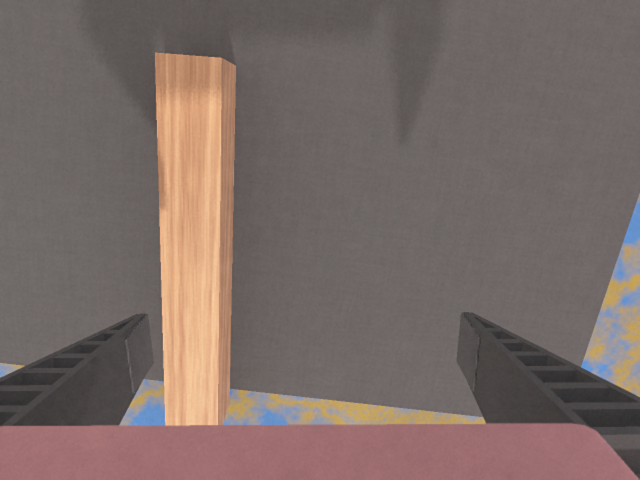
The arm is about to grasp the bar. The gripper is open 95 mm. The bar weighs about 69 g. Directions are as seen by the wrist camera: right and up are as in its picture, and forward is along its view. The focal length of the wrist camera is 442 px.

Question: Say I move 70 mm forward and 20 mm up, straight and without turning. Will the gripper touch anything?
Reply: Yes.

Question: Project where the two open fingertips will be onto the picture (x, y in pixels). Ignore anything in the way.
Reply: [207, 261] and [411, 260]

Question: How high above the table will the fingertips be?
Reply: 4 mm

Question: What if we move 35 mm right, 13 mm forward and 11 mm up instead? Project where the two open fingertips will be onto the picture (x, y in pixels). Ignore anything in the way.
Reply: [270, 299] and [551, 297]

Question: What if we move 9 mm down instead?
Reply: [151, 368] and [458, 367]
